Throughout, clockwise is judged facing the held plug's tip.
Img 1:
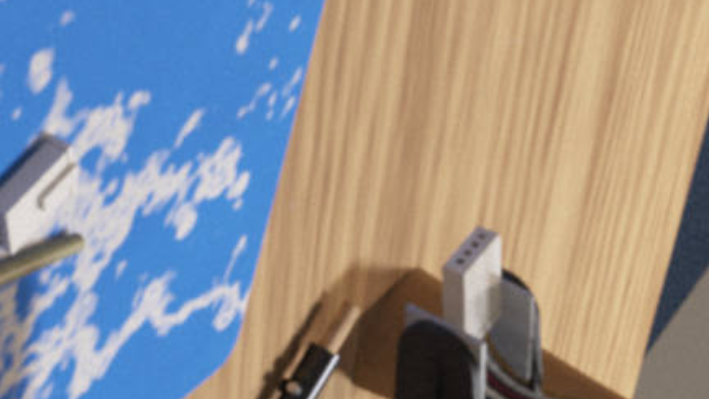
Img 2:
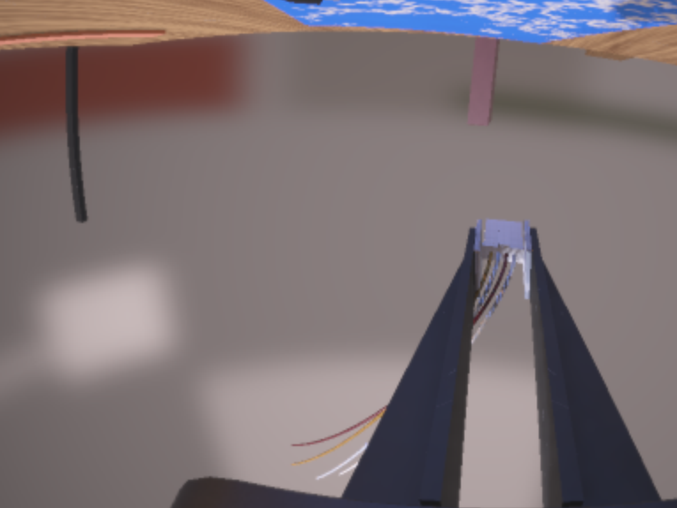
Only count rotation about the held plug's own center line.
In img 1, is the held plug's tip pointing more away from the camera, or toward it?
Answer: Toward

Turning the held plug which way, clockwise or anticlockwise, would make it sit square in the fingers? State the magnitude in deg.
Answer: Clockwise, 6 deg
